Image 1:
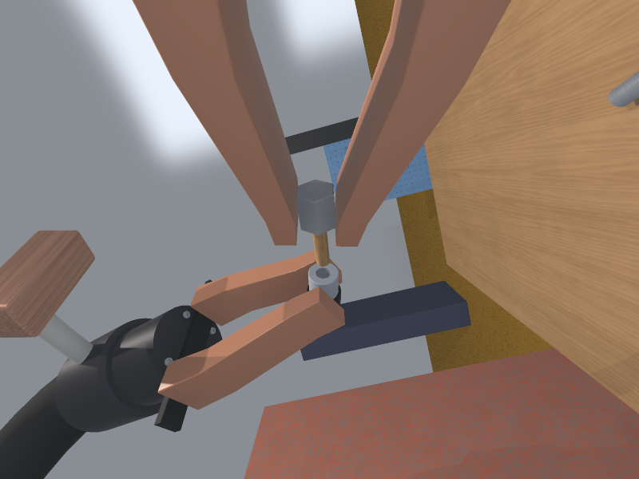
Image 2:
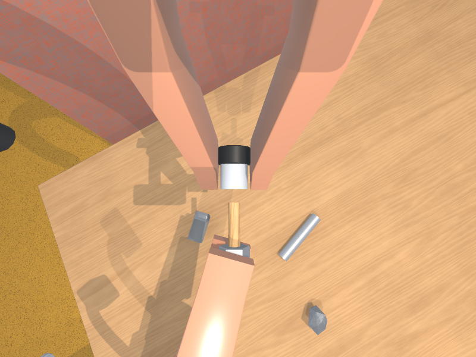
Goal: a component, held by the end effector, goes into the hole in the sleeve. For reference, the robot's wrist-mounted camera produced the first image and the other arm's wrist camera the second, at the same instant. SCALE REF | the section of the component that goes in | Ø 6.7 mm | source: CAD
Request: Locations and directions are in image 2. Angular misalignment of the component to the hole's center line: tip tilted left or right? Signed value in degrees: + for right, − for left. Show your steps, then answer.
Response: Tip at (234, 202)
20 mm back along its center line: (234, 238)
If it were straight, that would be at (234, 237)
The difference has a component of 0.1 px right
At about 1.75 px/mm, that's 0.1 / 1.75 = 0.1 mm
Its tail end leans asin(0.1 / 20) = 0° that way
Final answer: 0
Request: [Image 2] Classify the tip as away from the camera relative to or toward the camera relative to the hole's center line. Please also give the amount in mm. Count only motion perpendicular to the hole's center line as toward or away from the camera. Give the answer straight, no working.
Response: 0.0 mm
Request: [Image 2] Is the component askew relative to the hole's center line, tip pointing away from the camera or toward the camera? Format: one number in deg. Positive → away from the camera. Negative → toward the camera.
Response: 4
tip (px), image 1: (323, 261)
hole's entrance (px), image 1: (323, 272)
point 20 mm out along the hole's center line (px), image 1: (322, 243)
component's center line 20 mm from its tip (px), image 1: (319, 231)
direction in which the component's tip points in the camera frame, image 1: [0.09, 0.75, 0.66]
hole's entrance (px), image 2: (234, 189)
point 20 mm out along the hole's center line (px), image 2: (233, 223)
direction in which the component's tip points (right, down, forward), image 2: [0.00, -1.00, 0.09]
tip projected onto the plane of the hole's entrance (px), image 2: (234, 189)
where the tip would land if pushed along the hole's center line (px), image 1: (323, 272)
